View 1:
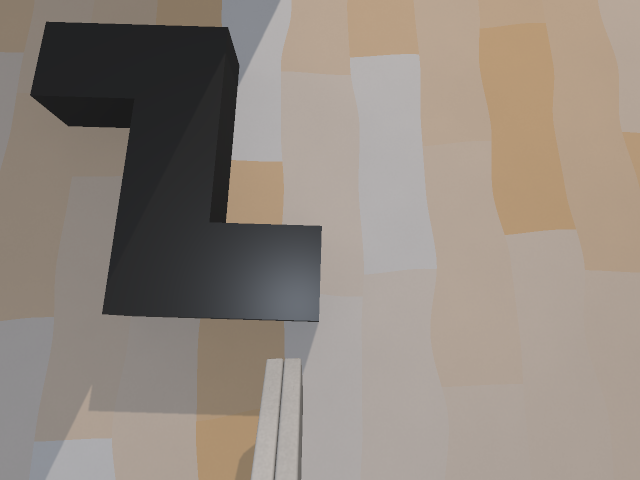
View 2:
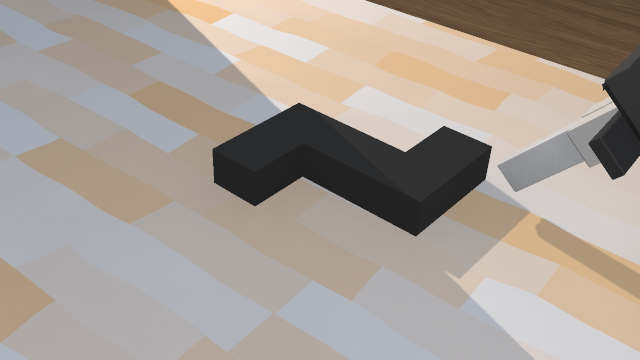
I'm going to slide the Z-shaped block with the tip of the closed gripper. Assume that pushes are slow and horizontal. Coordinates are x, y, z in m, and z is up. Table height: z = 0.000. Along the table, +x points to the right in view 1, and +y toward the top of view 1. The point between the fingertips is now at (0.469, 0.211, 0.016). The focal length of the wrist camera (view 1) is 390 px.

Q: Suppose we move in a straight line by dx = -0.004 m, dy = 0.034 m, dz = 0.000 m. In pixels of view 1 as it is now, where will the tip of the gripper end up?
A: (275, 264)

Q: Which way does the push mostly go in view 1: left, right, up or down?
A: up

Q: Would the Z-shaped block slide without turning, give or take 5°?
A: No

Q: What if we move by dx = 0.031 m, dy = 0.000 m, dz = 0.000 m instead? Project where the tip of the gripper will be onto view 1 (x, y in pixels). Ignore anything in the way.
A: (386, 375)
